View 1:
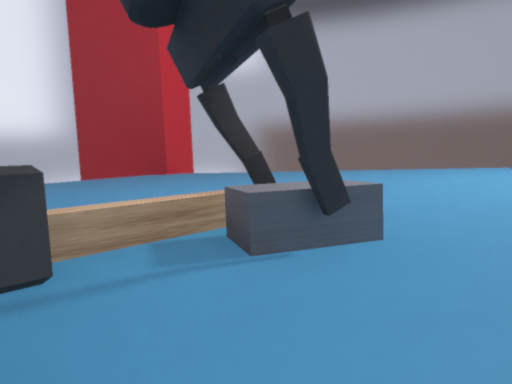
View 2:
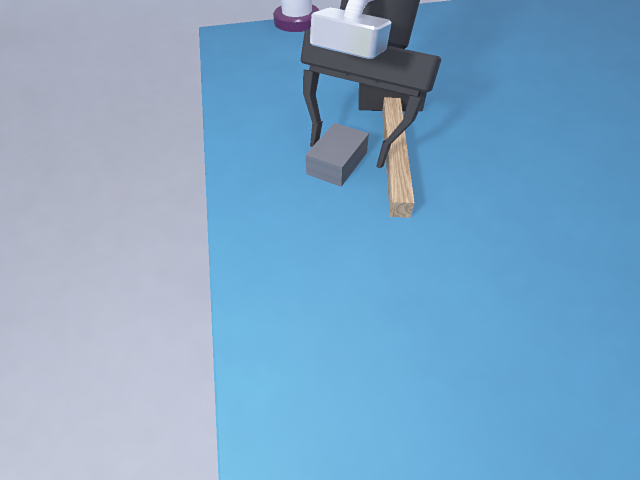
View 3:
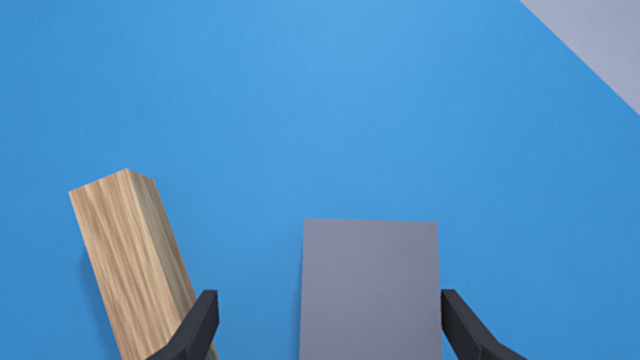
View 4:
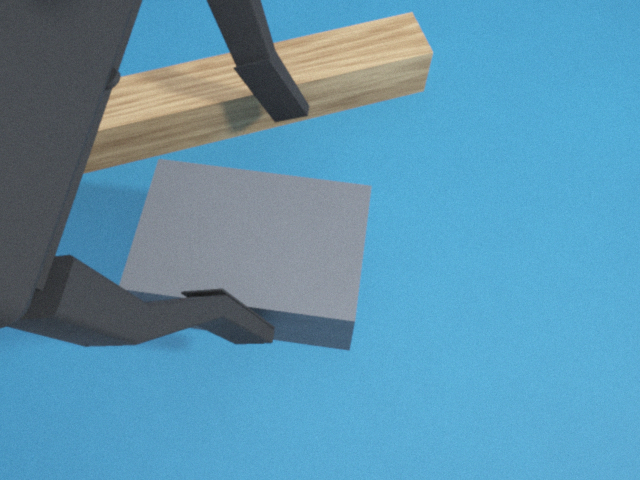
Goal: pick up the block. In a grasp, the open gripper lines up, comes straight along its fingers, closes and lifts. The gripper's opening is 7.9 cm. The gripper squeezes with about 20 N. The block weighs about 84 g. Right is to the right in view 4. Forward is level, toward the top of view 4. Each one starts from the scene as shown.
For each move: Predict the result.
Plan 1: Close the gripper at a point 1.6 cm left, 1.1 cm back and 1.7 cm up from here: The fingers miss it, and close on air.
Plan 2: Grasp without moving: It's held firmly, and lifts cleanly.
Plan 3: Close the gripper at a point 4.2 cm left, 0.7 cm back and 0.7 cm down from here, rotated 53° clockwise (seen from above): A finger hits the block on the way in.
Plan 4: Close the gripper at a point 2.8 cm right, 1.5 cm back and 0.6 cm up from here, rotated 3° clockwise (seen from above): It's held firmly, and lifts cleanly.
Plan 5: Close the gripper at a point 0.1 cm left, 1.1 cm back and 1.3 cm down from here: It's held firmly, and lifts cleanly.
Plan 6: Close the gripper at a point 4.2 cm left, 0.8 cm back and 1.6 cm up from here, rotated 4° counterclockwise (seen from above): The fingers miss it, and close on air.
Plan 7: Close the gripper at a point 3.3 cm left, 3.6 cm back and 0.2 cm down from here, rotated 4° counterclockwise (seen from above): A finger hits the block on the way in.
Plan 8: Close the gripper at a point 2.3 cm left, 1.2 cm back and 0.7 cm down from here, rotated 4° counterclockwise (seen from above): It's held firmly, and lifts cleanly.
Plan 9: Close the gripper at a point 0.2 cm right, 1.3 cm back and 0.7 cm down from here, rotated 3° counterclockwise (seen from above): It's held firmly, and lifts cleanly.
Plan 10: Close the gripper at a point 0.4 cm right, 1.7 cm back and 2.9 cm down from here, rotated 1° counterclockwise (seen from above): A finger hits the table on the way in.
